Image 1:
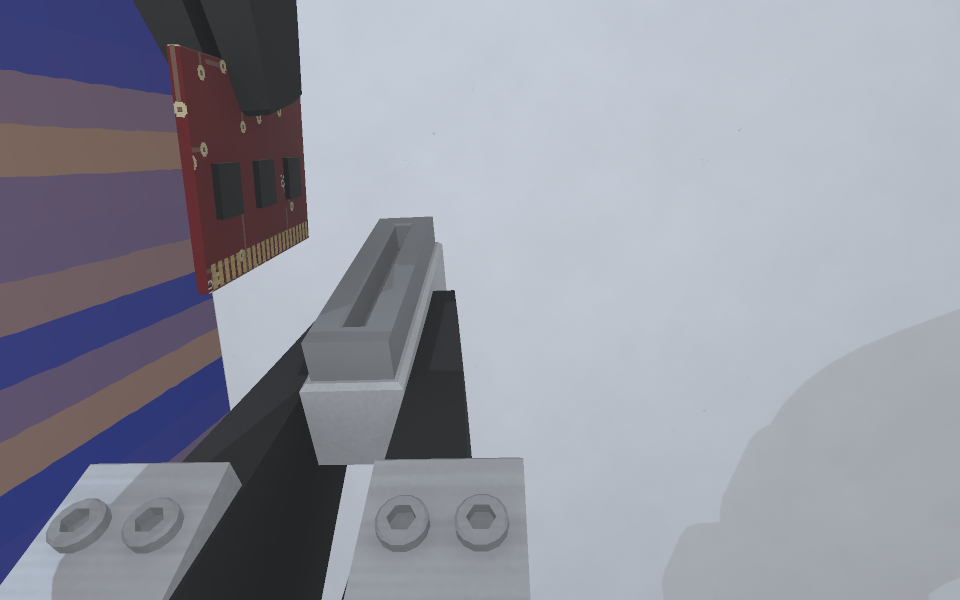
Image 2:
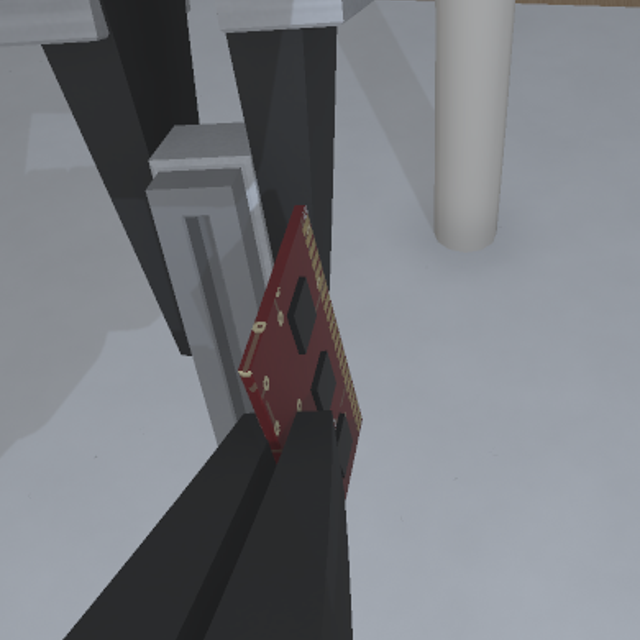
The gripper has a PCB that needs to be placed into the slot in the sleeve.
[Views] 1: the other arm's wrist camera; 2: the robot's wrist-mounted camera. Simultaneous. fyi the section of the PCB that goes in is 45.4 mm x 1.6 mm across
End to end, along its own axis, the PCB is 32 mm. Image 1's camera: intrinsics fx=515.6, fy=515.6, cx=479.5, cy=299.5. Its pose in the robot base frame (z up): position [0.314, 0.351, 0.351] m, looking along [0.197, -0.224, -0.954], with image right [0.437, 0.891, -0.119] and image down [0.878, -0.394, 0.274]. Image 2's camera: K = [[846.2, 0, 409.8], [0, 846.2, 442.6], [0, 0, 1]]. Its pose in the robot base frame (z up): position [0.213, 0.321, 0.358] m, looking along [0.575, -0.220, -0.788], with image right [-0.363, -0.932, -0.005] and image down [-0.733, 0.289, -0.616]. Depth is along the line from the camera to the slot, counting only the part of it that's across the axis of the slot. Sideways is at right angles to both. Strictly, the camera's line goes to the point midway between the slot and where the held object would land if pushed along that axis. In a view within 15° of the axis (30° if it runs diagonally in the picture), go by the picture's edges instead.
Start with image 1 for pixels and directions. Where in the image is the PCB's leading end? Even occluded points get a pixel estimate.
[266, 259]
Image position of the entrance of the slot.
[382, 264]
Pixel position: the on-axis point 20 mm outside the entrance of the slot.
[367, 161]
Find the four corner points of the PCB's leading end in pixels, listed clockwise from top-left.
[199, 294], [301, 238], [308, 238], [210, 294]
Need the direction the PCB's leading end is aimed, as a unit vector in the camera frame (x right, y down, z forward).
[-0.04, 0.96, 0.29]
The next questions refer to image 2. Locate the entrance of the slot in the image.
[227, 348]
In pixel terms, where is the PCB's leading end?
[333, 325]
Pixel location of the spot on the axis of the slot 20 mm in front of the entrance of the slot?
[199, 421]
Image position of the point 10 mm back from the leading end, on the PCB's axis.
[321, 370]
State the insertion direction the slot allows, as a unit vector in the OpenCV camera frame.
[0.05, -0.64, 0.76]
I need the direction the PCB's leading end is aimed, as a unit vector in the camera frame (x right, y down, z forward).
[0.12, -0.78, 0.62]
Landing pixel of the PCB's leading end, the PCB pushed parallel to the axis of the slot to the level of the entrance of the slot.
[336, 309]
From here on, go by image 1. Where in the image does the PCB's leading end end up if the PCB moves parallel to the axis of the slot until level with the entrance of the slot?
[272, 282]
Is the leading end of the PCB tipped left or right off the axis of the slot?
Left
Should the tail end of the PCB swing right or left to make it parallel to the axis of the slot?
Left
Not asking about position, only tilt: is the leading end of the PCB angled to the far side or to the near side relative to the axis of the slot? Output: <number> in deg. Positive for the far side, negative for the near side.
-8.5
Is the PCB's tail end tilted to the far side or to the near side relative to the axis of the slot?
Far side
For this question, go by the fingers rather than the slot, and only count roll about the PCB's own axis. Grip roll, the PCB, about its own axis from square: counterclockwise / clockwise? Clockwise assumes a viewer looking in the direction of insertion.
Counterclockwise
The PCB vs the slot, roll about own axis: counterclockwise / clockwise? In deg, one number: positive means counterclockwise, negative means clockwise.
2.5
